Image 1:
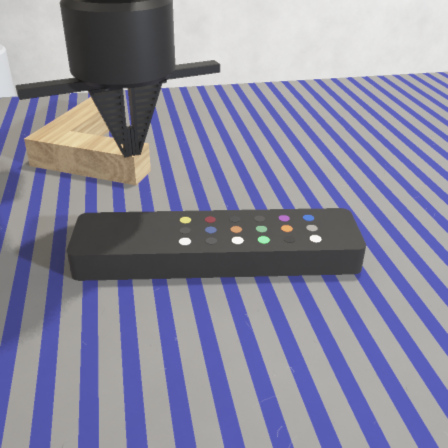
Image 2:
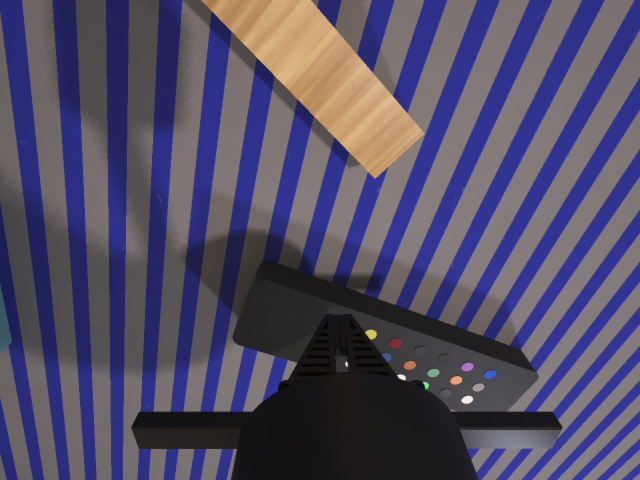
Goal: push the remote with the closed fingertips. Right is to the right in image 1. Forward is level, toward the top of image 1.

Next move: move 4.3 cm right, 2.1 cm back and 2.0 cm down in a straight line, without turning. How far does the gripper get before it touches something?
All the way
